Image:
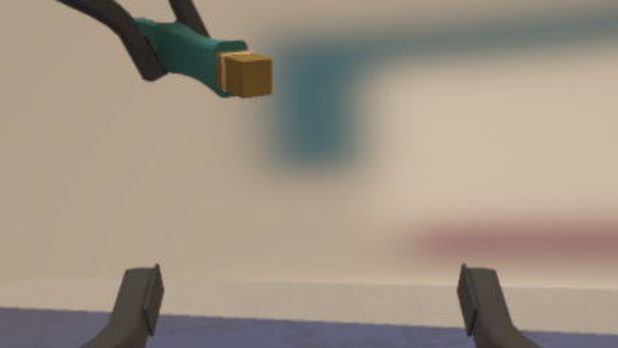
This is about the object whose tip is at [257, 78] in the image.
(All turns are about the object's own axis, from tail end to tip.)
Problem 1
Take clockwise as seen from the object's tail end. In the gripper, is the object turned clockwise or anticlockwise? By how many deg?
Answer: 20.9° anticlockwise
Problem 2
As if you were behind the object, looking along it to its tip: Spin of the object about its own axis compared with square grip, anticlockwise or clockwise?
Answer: Anticlockwise
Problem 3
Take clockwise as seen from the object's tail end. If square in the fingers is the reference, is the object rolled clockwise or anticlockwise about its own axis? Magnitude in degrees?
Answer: 20.9° anticlockwise
